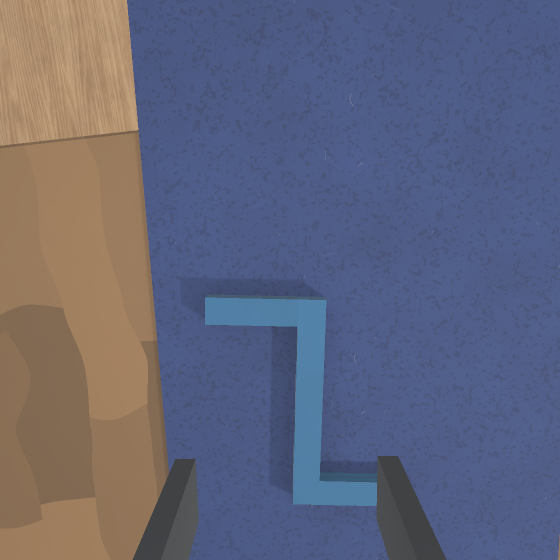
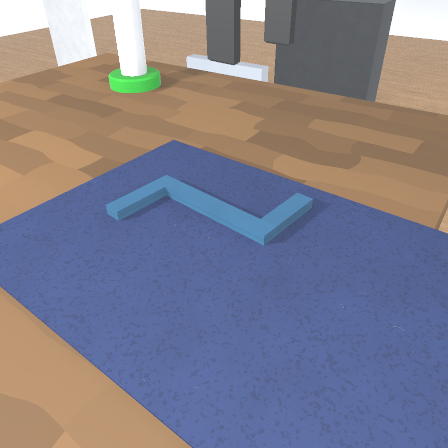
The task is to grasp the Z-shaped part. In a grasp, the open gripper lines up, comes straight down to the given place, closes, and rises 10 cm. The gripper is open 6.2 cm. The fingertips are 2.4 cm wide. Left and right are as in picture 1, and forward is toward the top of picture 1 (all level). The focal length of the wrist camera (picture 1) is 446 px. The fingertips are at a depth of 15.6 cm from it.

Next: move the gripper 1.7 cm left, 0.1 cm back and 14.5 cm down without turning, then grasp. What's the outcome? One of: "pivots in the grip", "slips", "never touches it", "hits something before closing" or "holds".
hits something before closing

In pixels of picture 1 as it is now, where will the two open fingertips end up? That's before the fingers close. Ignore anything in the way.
(212, 354) and (305, 353)

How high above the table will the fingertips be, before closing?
0.3 cm
